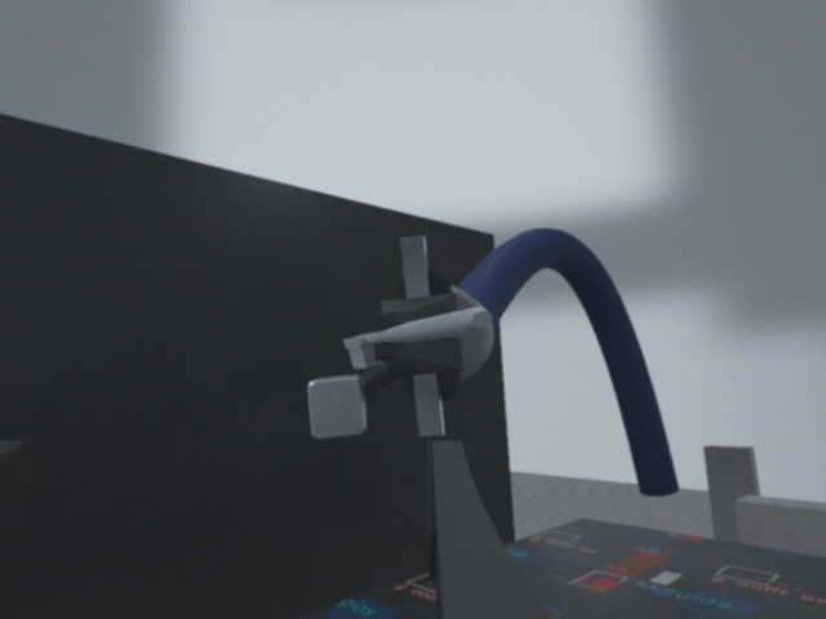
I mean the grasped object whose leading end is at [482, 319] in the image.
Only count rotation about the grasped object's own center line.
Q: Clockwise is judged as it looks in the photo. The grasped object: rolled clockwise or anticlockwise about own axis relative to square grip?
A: anticlockwise
